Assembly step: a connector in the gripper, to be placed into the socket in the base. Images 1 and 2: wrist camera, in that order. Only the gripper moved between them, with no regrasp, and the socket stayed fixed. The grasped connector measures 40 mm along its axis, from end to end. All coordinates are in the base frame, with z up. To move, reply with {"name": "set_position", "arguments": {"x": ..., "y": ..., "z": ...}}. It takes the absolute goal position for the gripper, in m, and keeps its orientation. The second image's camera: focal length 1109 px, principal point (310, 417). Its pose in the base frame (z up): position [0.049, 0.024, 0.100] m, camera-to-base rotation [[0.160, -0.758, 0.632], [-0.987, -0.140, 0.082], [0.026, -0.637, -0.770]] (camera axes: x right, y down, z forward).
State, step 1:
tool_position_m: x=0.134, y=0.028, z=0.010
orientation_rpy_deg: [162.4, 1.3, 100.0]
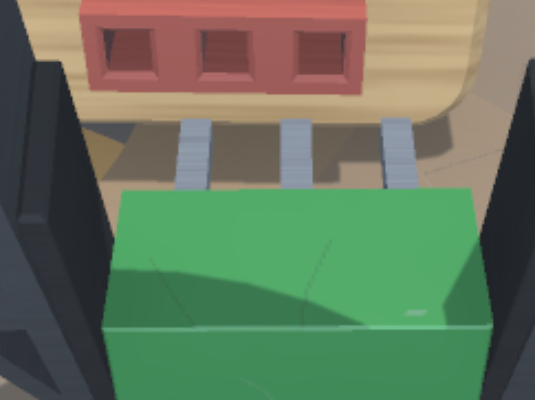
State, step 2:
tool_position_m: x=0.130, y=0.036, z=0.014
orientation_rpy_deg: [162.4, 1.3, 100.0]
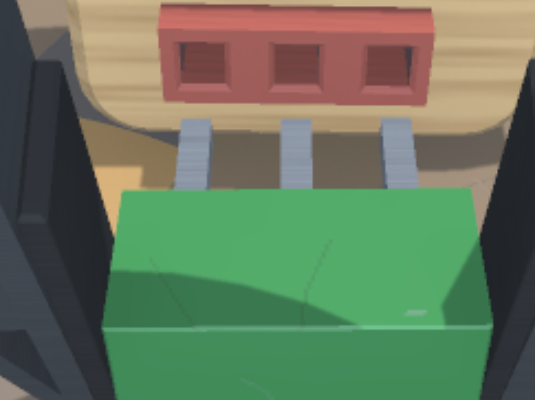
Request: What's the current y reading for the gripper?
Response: 0.036
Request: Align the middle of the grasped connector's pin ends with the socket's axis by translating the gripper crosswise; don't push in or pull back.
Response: {"name": "set_position", "arguments": {"x": 0.130, "y": 0.036, "z": 0.014}}
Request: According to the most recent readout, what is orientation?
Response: [162.4, 1.3, 100.0]
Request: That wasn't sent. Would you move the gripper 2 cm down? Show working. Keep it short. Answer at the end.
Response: Now at x=0.130, y=0.036, z=0.014
Move by x=0.000, y=0.000, z=-0.020
x: 0.130 + 0.000 = 0.130
y: 0.036 + 0.000 = 0.036
z: 0.014 - 0.020 = -0.006
Answer: {"name": "set_position", "arguments": {"x": 0.130, "y": 0.036, "z": -0.006}}
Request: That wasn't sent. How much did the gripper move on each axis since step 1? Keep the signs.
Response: x=-0.004, y=0.008, z=0.004
